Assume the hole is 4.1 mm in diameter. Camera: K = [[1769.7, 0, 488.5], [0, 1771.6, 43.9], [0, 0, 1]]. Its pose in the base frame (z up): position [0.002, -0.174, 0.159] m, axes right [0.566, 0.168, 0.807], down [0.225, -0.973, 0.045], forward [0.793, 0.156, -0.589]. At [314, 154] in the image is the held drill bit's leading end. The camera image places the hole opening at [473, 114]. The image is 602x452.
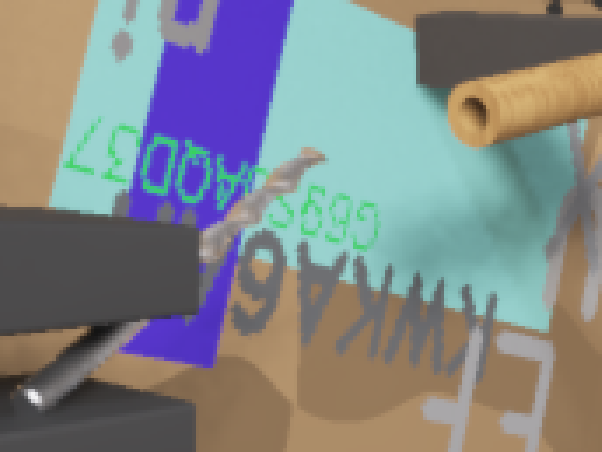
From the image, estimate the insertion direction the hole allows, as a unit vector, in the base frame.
[0.94, 0.34, 0.00]

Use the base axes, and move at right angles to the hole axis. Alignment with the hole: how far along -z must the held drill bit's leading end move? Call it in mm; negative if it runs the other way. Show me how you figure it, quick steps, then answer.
Move toward the bottom of the picture ≈ -0.1 mm, along [0.32, -0.91, 0.26]
Move to the far side ≈ -4.8 mm, along [0.09, -0.24, -0.97]
z: -0.1 × 0.26 + -4.8 × -0.97 = 4.6 mm
Answer: -4.6

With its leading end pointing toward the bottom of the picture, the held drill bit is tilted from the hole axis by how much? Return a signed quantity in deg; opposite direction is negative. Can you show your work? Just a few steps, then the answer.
Leading end at [314, 154]
30 mm back along its center line: [160, 289]
If it were straight, that would be at [87, 211]
The difference has a component of 93.3 px toward the bottom of the picture
At about 11.46 px/mm, that's 93.3 / 11.46 = 8.1 mm
Its tail end leans asin(8.1 / 30) = 16° that way, so its leading end points toward the top of the picture
Answer: -16

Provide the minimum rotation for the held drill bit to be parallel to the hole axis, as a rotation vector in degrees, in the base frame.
[5, -13, -13]

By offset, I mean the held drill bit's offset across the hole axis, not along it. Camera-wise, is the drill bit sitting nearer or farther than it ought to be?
farther

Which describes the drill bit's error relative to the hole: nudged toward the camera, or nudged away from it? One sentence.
It's nudged away from the camera.

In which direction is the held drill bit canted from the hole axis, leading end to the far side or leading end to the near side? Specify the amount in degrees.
10° to the far side

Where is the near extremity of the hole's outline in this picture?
[488, 111]

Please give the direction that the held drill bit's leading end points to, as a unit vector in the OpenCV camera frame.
[0.36, -0.34, 0.87]

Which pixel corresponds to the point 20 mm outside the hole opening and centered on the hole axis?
[354, 144]

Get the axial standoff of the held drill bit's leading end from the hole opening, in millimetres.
20.9

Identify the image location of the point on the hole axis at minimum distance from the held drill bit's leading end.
[348, 145]
